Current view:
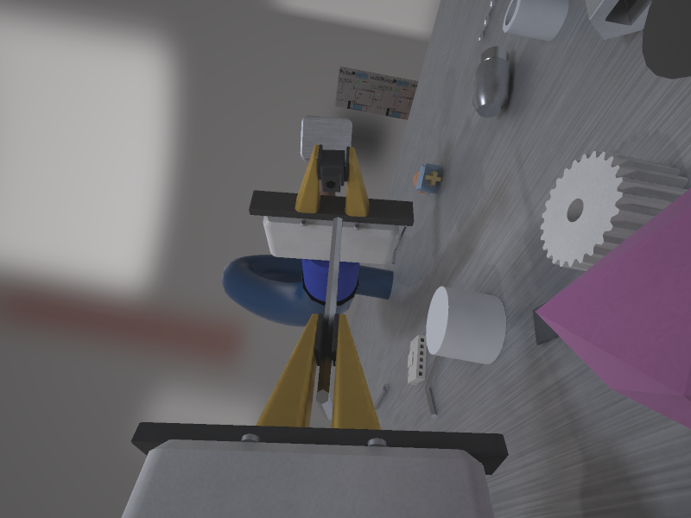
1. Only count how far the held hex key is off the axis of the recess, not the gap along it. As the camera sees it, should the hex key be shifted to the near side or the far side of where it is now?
the far side

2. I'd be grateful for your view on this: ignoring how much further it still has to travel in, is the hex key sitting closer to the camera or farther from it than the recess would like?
closer

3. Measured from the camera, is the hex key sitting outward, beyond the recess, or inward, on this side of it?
Inward

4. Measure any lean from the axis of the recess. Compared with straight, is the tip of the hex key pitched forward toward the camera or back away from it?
The tip is pitched forward toward the camera.

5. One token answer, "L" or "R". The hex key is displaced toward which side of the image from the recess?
R

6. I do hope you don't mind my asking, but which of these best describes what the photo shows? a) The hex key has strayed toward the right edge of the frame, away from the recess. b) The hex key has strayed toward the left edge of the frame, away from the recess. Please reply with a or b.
a

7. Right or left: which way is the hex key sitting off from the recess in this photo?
right
